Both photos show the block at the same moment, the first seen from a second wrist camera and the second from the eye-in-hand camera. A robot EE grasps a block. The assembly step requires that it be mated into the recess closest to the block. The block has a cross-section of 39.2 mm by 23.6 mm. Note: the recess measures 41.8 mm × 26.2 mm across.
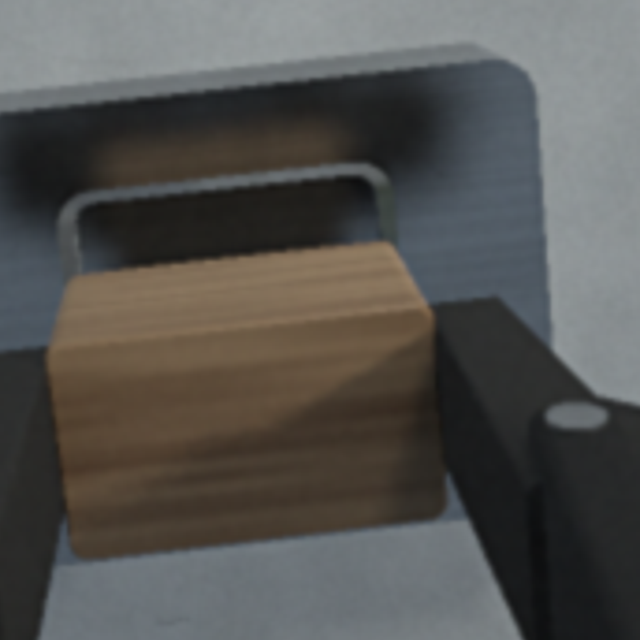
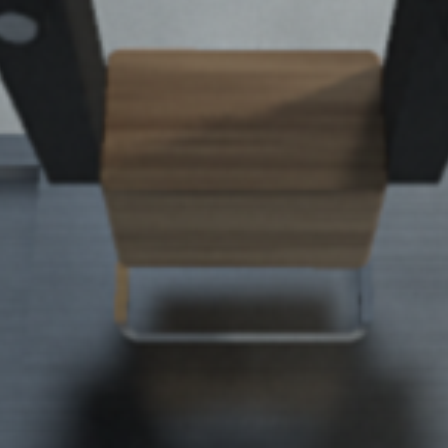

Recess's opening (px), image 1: (233,284)
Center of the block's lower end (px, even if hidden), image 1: (239,352)
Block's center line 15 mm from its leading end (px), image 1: (246,404)
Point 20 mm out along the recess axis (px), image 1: (239,336)
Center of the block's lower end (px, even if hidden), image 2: (243,202)
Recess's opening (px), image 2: (244,262)
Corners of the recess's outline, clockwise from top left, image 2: (130,198), (357,198), (363,330), (124,330)
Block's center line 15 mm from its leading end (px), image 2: (243,149)
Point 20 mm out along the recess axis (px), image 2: (244,205)
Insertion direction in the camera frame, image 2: [0.00, 0.36, 0.93]
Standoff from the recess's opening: 2.3 cm
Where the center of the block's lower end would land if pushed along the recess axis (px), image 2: (243,267)
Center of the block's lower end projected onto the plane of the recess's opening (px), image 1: (233,291)

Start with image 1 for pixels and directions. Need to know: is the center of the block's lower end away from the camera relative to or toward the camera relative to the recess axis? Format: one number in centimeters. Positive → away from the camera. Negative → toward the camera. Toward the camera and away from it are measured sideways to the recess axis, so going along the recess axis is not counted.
0.1

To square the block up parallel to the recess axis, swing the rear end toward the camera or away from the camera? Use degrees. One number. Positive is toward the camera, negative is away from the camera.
0

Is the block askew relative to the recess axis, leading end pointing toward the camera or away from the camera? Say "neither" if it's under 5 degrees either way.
neither

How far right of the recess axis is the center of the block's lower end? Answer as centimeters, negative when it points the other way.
0.0

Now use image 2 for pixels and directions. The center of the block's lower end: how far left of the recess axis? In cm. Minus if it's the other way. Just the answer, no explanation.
0.0

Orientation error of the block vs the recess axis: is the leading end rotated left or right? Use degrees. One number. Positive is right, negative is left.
0
